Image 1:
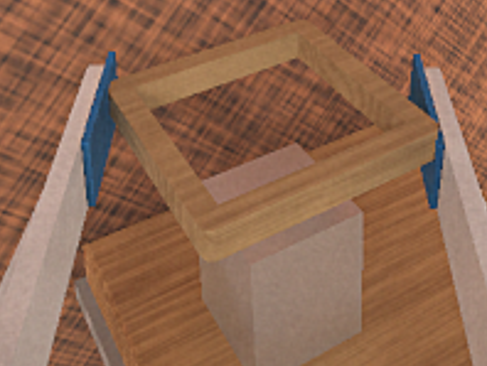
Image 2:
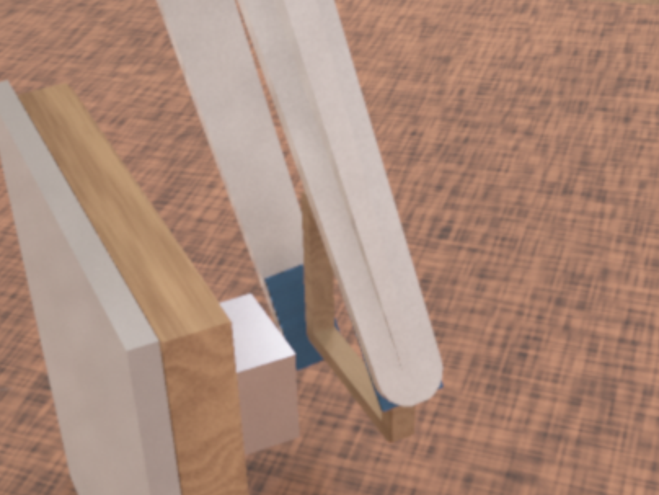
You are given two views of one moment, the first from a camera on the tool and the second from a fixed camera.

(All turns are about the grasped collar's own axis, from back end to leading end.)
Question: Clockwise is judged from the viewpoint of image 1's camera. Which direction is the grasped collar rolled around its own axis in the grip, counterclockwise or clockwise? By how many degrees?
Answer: counterclockwise, 29.6°
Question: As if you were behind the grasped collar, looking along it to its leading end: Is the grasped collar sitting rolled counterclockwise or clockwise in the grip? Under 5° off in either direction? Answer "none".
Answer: counterclockwise
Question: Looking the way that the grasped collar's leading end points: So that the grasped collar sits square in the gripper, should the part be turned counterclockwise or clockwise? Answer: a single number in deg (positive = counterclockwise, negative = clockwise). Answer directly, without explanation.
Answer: -29.6
